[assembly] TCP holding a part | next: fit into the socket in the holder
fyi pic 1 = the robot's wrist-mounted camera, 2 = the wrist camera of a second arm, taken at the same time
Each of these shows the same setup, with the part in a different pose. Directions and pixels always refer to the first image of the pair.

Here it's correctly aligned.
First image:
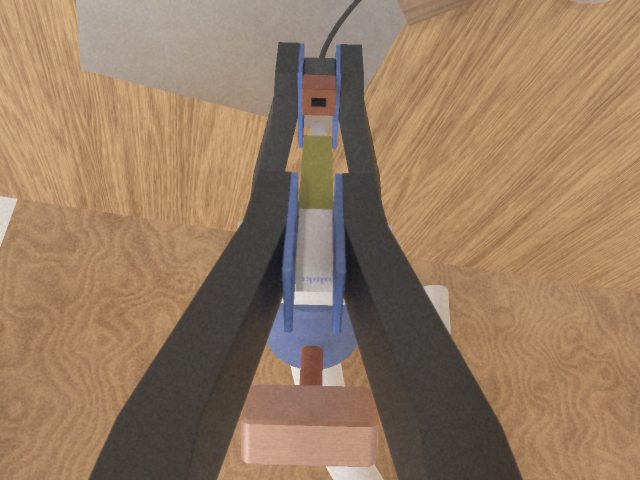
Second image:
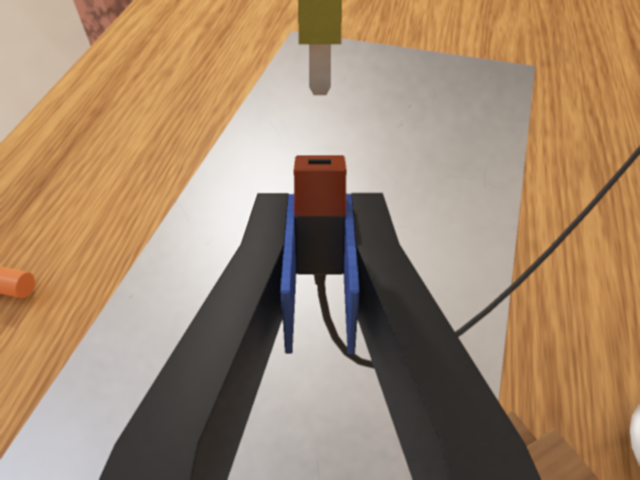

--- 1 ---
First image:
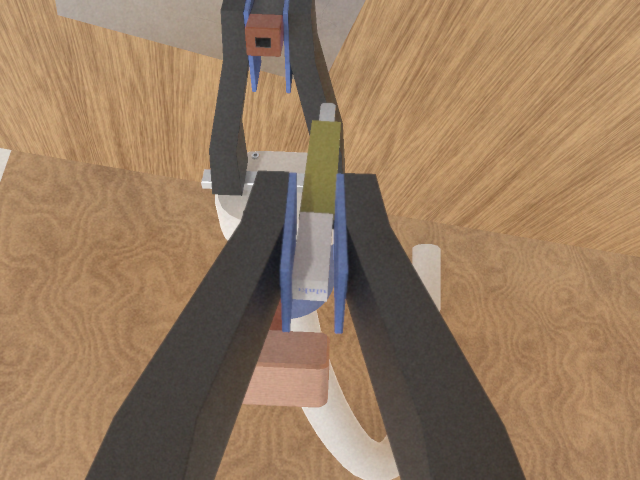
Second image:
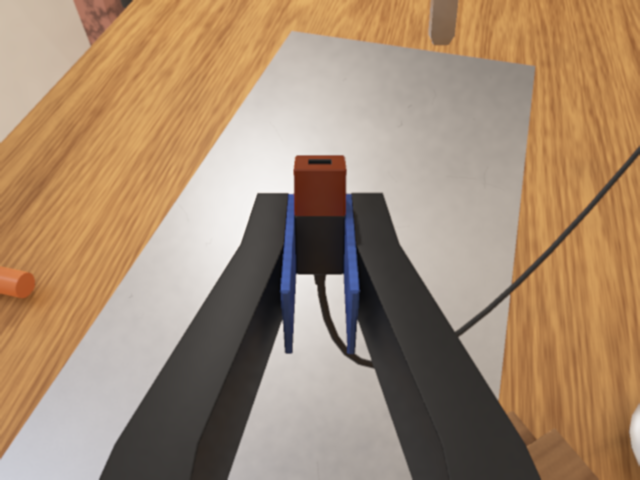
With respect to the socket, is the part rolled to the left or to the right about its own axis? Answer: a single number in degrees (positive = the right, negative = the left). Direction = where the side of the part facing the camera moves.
0.0

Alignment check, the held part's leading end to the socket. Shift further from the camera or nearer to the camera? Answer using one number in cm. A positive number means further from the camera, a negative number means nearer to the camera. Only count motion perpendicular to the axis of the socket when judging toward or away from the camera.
-0.43

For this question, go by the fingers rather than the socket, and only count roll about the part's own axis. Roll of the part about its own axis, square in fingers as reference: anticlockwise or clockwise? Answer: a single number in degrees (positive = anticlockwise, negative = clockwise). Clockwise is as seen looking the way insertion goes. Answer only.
0.2

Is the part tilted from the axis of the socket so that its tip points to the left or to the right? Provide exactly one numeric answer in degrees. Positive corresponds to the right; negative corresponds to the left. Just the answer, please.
1.0

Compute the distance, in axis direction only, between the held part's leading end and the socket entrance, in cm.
2.97

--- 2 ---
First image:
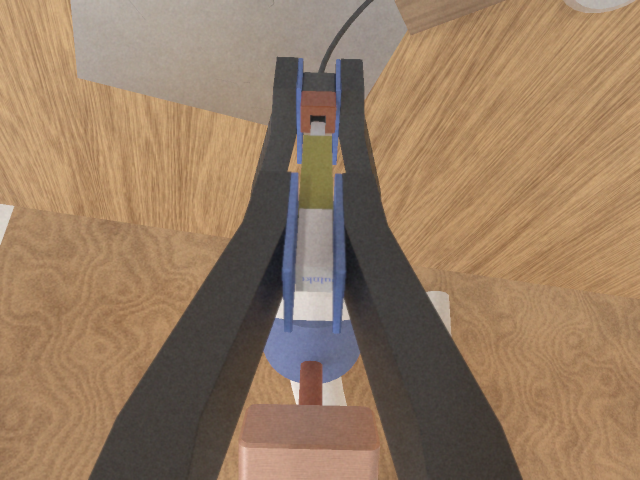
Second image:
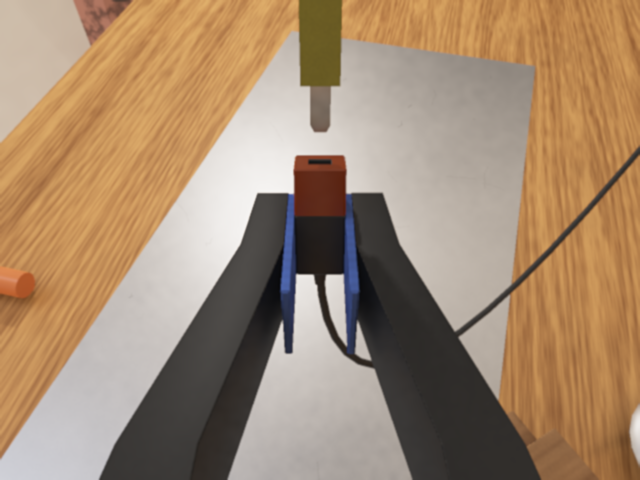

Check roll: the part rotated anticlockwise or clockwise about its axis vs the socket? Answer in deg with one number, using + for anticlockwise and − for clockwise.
0.0

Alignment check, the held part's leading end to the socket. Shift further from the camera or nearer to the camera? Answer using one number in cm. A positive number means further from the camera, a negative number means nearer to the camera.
0.23

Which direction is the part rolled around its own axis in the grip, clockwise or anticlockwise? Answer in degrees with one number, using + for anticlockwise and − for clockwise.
0.0

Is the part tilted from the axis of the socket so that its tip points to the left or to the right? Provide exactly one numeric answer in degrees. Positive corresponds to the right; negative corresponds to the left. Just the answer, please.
0.0

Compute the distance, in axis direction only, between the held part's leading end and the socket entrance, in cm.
0.73

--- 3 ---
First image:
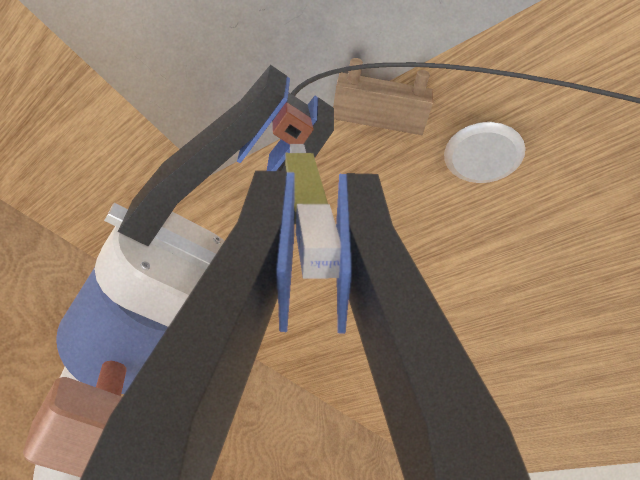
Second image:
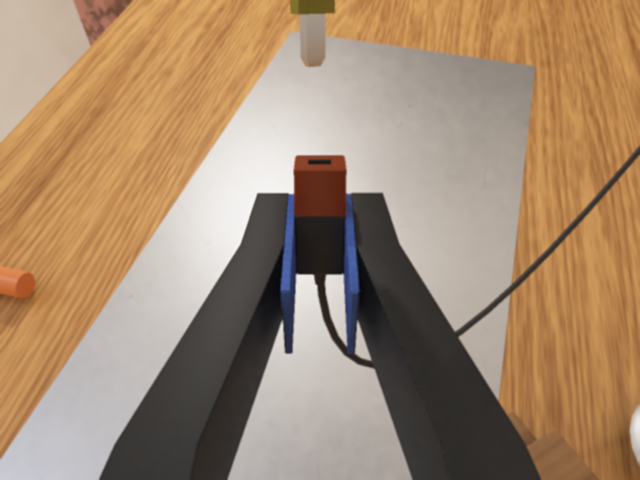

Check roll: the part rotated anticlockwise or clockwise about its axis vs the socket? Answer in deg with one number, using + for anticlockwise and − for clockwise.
31.6

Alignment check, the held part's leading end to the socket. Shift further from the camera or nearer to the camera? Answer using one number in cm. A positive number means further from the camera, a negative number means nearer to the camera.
0.31

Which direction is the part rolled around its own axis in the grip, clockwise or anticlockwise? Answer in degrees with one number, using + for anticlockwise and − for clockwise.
-2.3

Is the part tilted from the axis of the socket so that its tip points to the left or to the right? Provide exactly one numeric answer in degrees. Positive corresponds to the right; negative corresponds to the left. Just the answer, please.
-1.5

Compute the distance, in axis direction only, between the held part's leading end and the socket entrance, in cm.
2.32
